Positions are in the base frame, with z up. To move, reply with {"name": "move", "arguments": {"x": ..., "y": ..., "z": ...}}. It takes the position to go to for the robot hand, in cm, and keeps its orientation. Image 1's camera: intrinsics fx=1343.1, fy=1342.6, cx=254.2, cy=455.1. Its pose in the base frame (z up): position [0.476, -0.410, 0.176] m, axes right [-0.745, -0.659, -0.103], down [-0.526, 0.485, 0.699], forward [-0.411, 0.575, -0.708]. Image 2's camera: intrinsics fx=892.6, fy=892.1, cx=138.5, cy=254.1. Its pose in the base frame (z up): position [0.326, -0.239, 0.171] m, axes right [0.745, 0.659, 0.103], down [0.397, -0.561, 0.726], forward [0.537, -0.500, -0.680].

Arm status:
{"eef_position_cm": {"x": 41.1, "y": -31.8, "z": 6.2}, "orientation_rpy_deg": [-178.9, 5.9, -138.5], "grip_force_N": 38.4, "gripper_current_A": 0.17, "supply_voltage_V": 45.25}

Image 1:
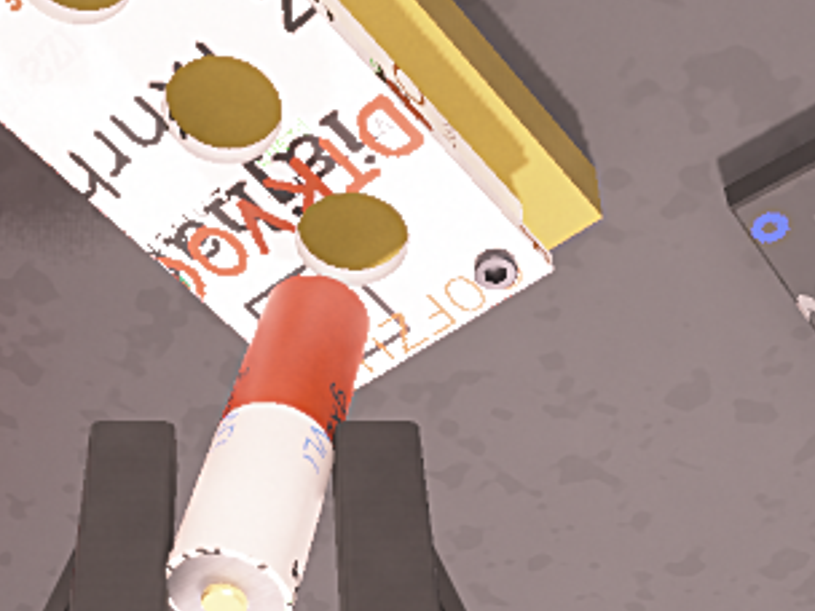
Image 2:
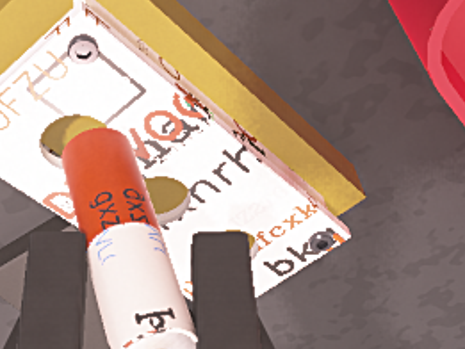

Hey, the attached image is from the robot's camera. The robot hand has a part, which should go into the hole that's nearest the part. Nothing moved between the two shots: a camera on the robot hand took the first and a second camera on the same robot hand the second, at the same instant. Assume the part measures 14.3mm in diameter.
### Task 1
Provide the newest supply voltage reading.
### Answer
45.25 V
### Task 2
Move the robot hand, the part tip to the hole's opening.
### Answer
{"name": "move", "arguments": {"x": 41.2, "y": -32.5, "z": 5.2}}
